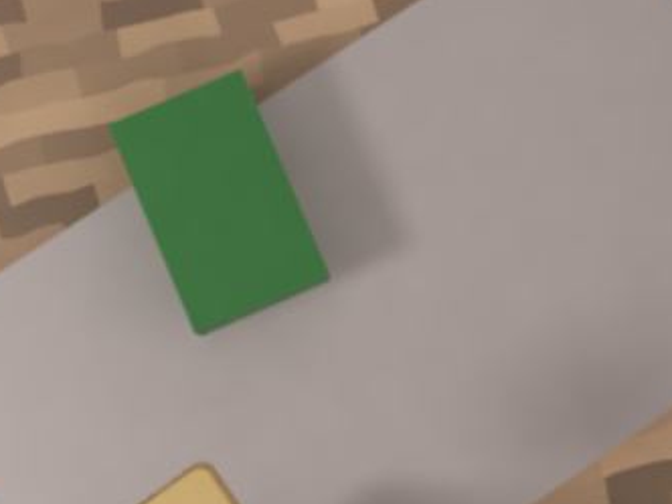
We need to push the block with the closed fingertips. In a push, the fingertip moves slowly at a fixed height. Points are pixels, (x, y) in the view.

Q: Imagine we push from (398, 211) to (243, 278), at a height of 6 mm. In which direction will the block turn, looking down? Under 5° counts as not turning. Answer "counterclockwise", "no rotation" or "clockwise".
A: clockwise
